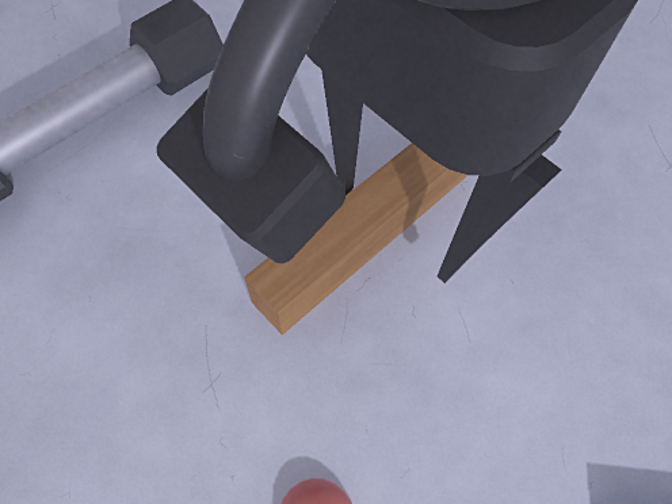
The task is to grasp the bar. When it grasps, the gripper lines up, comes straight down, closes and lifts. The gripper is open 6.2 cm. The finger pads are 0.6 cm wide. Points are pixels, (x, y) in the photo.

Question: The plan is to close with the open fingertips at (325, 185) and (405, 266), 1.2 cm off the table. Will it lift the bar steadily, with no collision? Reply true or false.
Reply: true
